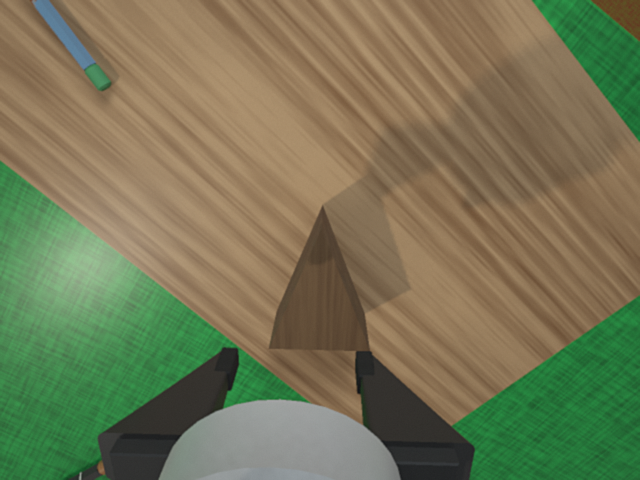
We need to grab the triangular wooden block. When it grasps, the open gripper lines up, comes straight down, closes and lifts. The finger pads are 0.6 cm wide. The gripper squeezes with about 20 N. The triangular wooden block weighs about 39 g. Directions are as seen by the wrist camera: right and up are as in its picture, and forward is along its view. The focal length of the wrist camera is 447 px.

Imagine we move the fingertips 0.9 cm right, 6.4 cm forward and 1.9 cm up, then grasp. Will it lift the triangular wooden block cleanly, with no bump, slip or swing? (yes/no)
yes
